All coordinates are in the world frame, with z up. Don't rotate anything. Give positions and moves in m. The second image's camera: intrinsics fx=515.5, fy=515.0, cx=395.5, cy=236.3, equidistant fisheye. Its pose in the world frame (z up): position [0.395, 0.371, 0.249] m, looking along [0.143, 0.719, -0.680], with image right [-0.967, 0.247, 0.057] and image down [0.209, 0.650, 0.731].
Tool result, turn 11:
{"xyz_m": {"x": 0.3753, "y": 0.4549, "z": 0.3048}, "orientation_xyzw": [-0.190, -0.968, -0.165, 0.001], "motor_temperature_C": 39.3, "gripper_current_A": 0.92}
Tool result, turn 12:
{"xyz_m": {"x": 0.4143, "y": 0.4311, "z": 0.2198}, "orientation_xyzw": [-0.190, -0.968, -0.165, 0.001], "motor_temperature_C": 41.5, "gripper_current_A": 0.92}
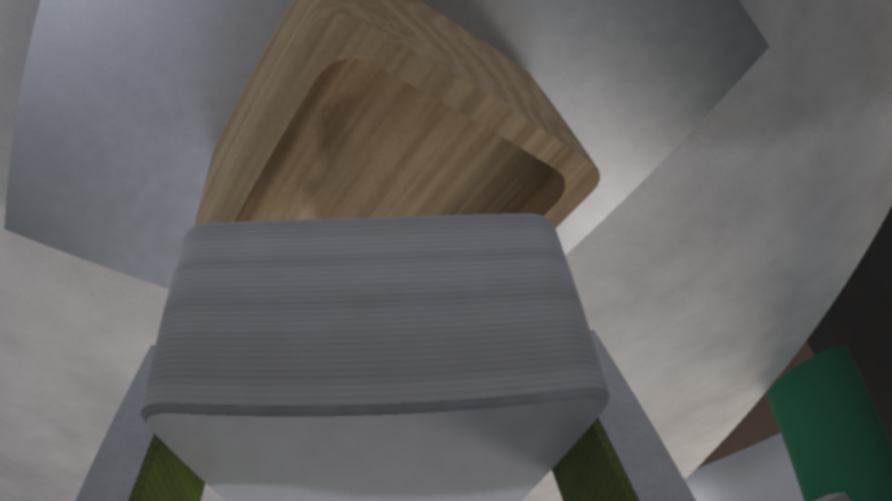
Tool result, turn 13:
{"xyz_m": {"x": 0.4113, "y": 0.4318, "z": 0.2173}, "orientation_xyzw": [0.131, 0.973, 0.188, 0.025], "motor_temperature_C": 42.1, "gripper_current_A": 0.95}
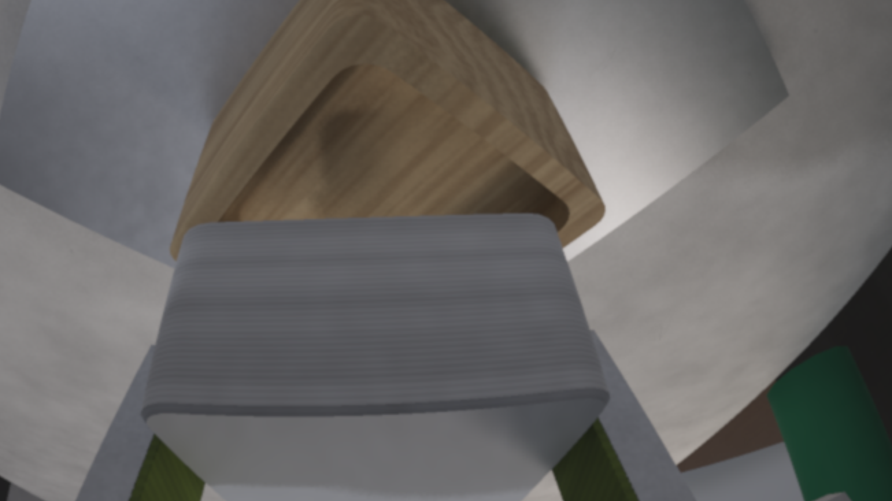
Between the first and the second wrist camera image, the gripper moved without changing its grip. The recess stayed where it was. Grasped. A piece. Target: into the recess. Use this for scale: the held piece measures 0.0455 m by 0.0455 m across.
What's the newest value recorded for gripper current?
0.95 A

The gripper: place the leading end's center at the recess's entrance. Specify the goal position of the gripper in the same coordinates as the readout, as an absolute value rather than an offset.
{"x": 0.4082, "y": 0.4299, "z": 0.2019}

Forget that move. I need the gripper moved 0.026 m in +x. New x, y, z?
{"x": 0.4373, "y": 0.4318, "z": 0.2173}
